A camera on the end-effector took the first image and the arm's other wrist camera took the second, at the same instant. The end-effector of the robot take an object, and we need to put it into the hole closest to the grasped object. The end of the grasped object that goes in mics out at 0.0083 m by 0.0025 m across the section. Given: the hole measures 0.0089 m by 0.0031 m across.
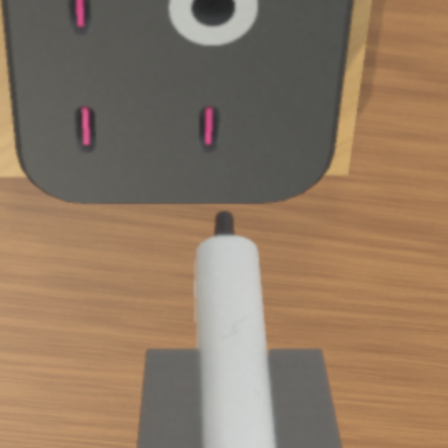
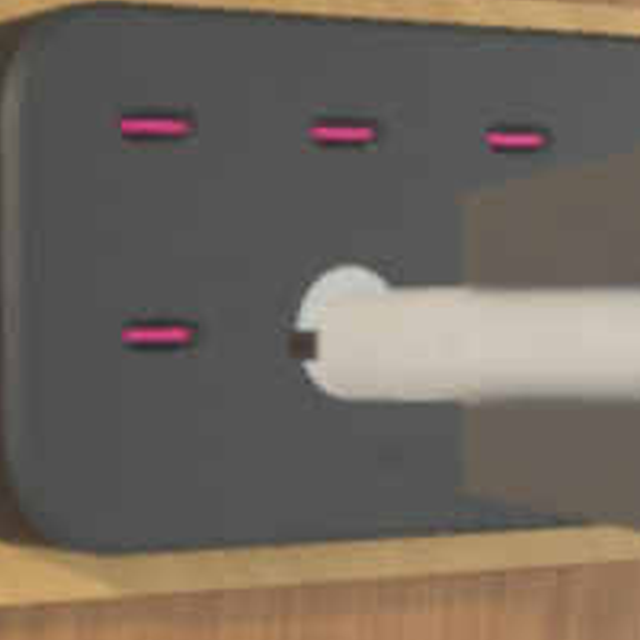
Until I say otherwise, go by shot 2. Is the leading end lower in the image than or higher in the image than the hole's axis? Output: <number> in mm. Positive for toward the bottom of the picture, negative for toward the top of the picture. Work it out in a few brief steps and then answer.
Leading end at (328, 345), hole at (161, 334)
Gap along the axis ≈ 23.1 mm
Pushed straight in, it lands at (162, 346)
Its miss has a component of 12.3 px toward the bottom of the picture
Scale that way ≈ 11.22 px/mm
Offset = 12.3 / 11.22 = 1.1 mm
=> 1.1
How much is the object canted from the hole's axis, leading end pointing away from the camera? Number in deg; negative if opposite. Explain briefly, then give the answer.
If it were straight, the object would be seen about 39° from end-on
It's seen about 36° from end-on
Its rear end leans 39 - 36 = 3° nearer to the camera, so its leading end points further from the camera
=> 3
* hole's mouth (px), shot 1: (209, 129)
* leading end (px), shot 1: (223, 231)
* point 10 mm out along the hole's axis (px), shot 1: (211, 171)
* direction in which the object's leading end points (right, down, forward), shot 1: [0.00, -0.70, 0.71]
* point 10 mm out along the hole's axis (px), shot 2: (229, 333)
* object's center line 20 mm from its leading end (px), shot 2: (495, 343)
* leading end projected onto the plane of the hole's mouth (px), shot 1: (216, 129)
